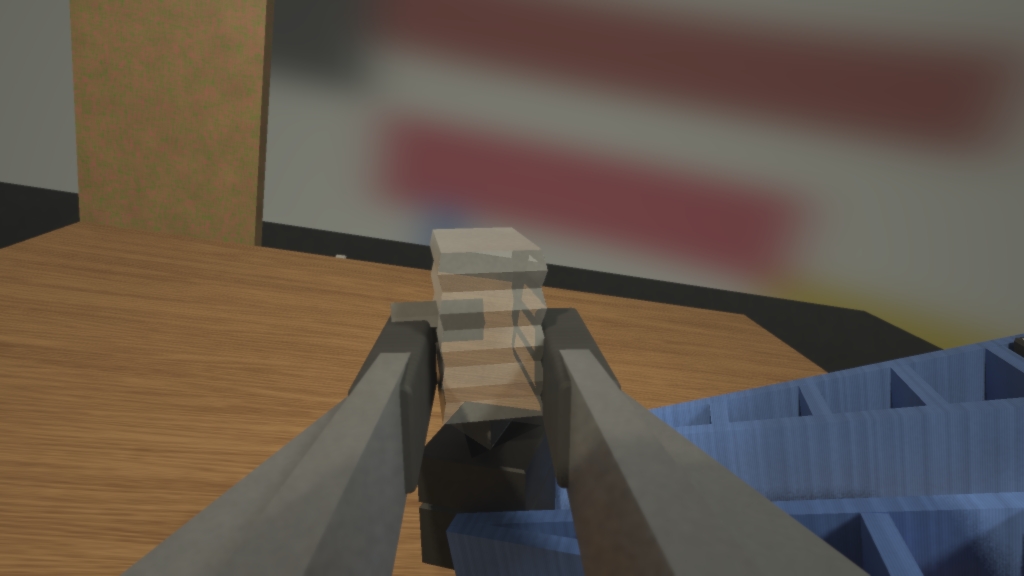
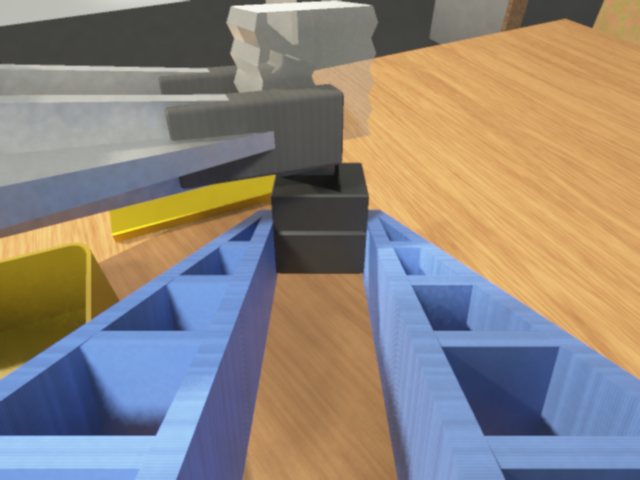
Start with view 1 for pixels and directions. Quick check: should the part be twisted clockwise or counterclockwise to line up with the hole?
clockwise

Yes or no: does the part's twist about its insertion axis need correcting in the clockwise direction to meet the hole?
Yes

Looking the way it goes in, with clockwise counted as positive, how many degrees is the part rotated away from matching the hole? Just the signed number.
-28

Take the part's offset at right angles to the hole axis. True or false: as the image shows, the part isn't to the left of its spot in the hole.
False

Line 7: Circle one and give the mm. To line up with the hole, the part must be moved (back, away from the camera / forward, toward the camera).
Back, away from the camera, 3.2 mm

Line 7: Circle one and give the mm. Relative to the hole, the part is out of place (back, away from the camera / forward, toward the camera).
Forward, toward the camera, 3.2 mm

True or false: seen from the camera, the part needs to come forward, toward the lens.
False
